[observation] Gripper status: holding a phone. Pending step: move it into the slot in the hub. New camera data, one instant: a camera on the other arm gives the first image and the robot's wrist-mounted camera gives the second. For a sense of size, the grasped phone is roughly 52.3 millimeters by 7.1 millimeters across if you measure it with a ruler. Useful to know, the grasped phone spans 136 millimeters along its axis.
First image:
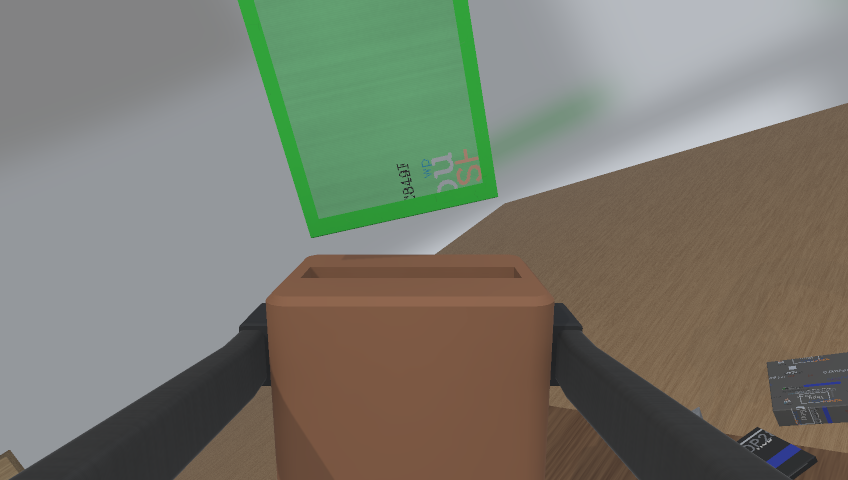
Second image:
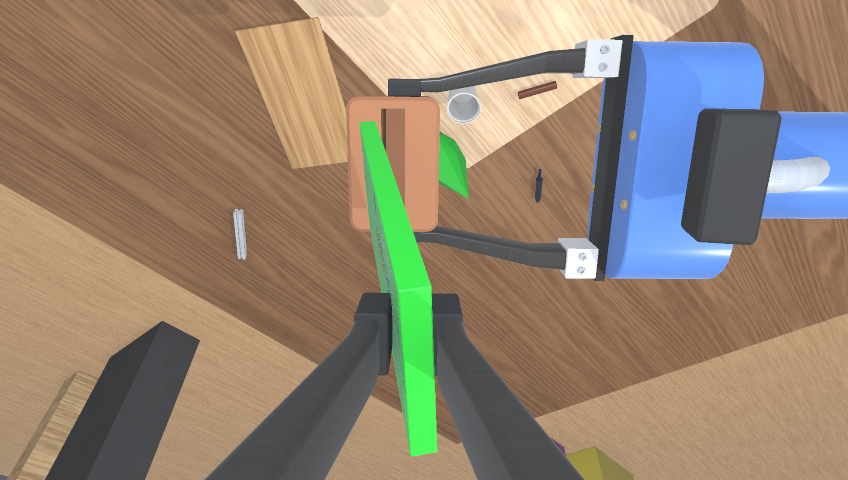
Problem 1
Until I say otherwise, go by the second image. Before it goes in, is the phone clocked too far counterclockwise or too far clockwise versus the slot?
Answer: counterclockwise
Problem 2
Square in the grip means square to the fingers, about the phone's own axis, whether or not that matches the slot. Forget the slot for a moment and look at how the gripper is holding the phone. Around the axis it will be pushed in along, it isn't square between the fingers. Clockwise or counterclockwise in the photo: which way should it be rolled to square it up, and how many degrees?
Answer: clockwise, 2.8 degrees
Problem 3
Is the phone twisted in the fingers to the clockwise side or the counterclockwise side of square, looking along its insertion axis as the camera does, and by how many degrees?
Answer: the counterclockwise side, 2.8 degrees
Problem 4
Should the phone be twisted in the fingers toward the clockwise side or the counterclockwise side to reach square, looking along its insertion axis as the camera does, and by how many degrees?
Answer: the clockwise side, 2.8 degrees
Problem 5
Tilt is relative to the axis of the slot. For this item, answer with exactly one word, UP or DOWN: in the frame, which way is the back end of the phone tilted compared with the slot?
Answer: DOWN
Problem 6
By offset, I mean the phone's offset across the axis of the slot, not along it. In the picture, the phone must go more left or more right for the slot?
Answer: More right
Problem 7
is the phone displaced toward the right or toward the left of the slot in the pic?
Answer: toward the left
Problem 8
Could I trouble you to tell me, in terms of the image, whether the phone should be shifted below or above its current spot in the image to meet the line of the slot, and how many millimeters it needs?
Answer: Above, 2.2 mm
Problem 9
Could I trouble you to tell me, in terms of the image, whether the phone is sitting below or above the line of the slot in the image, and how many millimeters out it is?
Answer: Below, 2.2 mm
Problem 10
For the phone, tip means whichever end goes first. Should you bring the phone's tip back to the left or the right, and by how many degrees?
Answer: The right, 9.9°
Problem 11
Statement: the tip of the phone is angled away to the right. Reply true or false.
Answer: false
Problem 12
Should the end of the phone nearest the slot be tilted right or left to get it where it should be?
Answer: right
